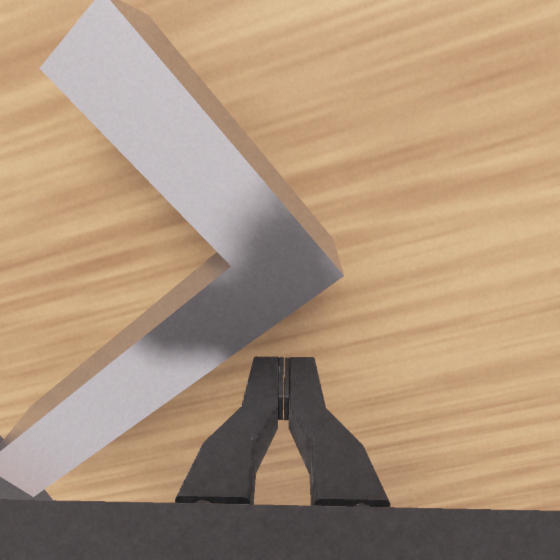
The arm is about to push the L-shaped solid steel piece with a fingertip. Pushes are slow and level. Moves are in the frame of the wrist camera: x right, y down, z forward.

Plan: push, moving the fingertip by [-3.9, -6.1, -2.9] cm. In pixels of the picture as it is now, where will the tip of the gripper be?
[151, 182]

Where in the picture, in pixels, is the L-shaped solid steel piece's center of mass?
[161, 301]

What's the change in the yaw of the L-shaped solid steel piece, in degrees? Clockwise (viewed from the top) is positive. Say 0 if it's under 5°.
-34

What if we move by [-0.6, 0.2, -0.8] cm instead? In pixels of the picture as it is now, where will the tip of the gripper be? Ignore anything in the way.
[266, 380]
